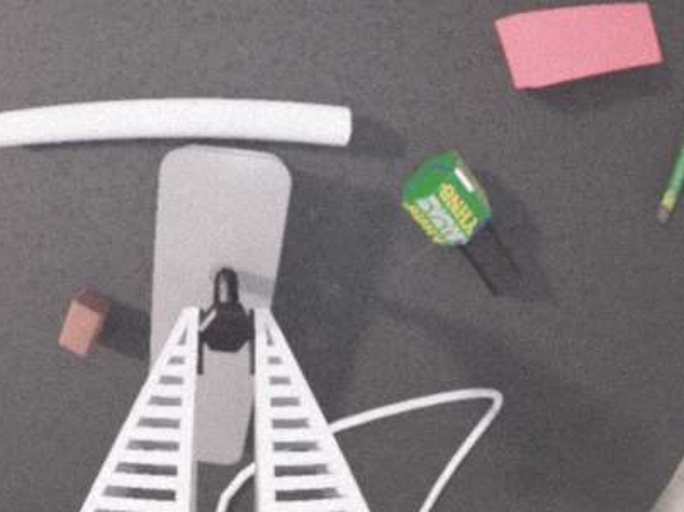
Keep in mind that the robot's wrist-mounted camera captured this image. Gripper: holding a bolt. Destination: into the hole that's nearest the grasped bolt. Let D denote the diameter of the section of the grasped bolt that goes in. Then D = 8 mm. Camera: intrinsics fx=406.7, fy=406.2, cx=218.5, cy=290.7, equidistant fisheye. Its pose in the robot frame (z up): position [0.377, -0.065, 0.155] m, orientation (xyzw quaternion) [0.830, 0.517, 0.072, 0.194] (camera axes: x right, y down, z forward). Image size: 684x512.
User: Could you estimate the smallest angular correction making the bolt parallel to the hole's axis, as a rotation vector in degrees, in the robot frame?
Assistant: [3, -2, 0]
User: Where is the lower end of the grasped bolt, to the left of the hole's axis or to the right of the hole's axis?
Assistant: Right
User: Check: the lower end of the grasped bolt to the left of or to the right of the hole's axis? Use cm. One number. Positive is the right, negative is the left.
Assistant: 0.1
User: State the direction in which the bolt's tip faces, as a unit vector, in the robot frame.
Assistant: [-0.04, -0.05, -1.00]
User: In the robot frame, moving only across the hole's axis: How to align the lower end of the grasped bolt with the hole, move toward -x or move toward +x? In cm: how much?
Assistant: -x, 0.1 cm
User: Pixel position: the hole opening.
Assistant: [222, 275]
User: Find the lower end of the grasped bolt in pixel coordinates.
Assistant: [226, 277]
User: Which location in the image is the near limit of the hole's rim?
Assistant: [225, 262]
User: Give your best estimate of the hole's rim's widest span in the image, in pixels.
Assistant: 26 px
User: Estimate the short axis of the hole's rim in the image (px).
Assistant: 24 px
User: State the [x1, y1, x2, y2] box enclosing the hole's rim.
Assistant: [209, 262, 236, 287]
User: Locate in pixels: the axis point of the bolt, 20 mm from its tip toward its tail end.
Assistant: [226, 303]
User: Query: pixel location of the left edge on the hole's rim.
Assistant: [209, 272]
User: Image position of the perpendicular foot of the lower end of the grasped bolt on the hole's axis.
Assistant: [222, 277]
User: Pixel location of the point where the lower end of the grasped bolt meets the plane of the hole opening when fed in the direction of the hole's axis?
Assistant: [226, 275]
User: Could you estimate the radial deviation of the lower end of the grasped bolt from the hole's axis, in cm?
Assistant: 0.1 cm
